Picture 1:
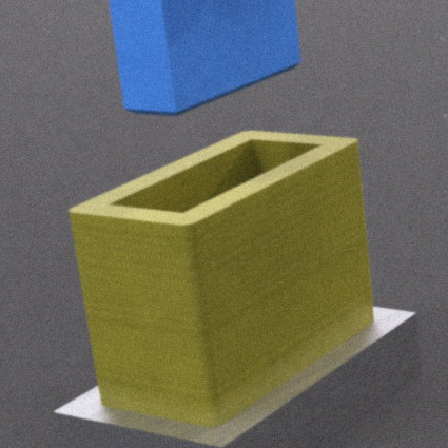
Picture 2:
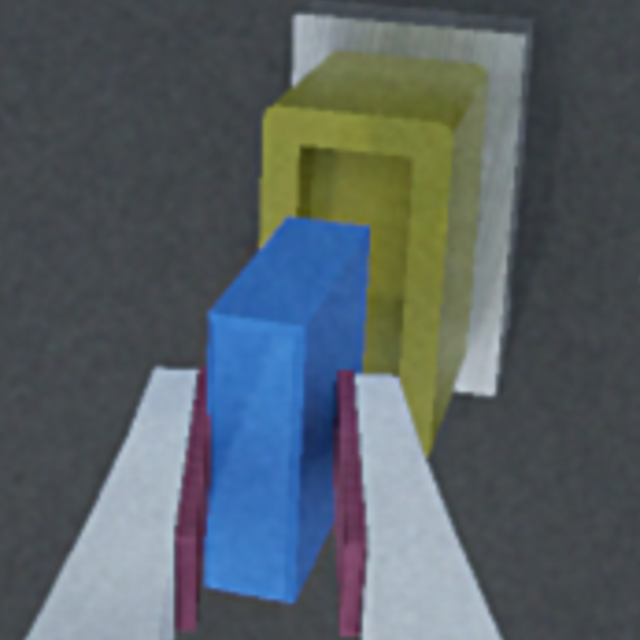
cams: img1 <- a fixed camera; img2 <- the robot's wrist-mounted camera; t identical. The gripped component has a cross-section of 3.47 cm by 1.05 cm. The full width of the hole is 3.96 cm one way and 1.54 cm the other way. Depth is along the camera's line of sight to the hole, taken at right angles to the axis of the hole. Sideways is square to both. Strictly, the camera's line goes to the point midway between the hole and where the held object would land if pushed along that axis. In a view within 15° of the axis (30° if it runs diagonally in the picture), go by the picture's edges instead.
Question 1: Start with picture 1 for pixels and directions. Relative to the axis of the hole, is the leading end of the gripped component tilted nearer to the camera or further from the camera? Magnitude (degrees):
0°

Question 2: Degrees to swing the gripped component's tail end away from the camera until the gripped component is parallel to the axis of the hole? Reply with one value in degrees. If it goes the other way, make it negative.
0

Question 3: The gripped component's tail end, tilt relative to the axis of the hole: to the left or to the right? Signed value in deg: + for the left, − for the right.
0

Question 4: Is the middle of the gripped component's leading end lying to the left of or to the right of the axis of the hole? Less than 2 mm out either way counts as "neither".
neither

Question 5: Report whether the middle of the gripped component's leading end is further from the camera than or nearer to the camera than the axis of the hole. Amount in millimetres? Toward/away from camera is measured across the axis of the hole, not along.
2 mm further

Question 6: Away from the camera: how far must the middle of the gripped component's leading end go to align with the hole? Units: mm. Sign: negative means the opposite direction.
-2

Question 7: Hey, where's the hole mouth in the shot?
x=219, y=173

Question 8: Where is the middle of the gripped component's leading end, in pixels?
x=216, y=90

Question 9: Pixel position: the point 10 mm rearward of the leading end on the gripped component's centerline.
x=209, y=30

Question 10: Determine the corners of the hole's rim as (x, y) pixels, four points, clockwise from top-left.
x=108, y=204, x=251, y=139, x=322, y=144, x=182, y=213

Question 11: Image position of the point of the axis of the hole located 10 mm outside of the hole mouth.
x=212, y=115

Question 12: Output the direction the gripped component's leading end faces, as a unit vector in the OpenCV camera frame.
[0.09, 0.93, 0.36]

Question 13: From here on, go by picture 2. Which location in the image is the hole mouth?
x=348, y=290

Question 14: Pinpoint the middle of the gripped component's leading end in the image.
x=324, y=346

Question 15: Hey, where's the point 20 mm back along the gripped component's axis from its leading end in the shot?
x=283, y=415

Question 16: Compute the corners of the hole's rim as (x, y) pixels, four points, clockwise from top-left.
x=299, y=144, x=413, y=157, x=395, y=427, x=289, y=411

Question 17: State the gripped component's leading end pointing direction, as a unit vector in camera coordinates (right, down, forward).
[0.27, -0.27, 0.93]

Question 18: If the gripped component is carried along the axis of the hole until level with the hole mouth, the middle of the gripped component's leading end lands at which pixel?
x=349, y=305

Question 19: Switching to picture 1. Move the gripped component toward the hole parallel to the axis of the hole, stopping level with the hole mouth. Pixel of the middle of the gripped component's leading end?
x=226, y=169
